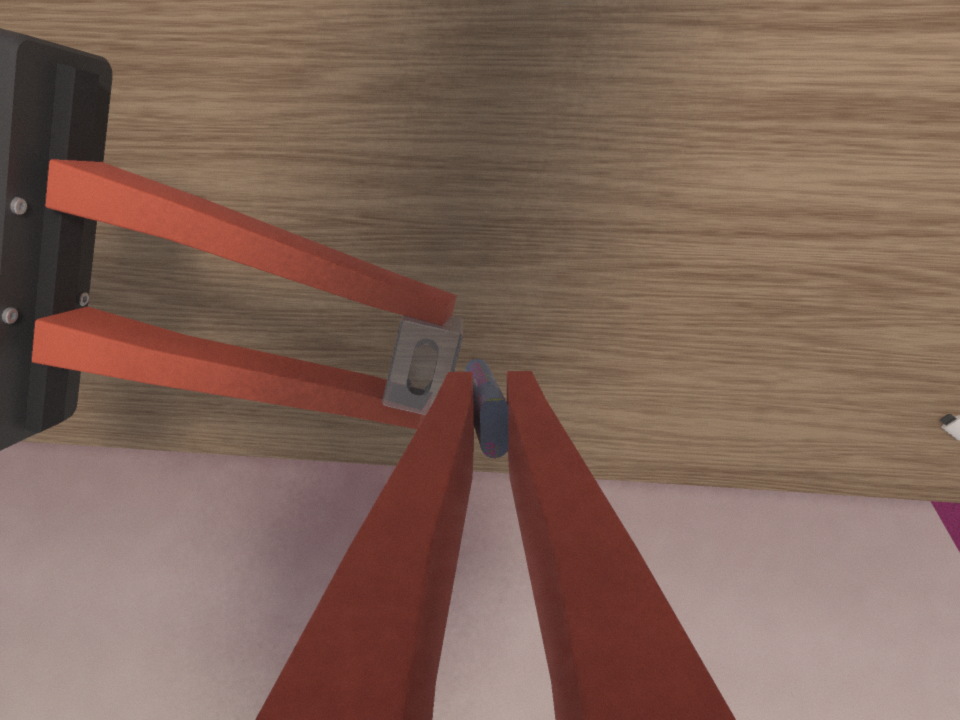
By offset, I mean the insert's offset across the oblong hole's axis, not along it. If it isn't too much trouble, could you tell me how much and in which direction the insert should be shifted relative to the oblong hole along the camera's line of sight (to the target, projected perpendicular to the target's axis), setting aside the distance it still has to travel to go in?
1.1 mm toward the camera

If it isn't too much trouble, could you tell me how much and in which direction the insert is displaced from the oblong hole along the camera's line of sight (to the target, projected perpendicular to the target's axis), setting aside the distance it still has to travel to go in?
1.1 mm away from the camera

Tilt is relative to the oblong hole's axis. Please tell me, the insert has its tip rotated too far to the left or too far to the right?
Too far to the left.

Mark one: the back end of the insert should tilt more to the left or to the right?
left

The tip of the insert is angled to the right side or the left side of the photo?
It is angled to the left side.

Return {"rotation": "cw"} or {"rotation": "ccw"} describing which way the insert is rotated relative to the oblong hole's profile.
{"rotation": "ccw"}

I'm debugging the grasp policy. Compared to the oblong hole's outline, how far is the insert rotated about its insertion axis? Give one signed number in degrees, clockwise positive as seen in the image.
-15°

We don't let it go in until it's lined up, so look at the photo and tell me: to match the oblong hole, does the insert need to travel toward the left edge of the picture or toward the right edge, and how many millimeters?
Toward the left edge, 16.5 mm
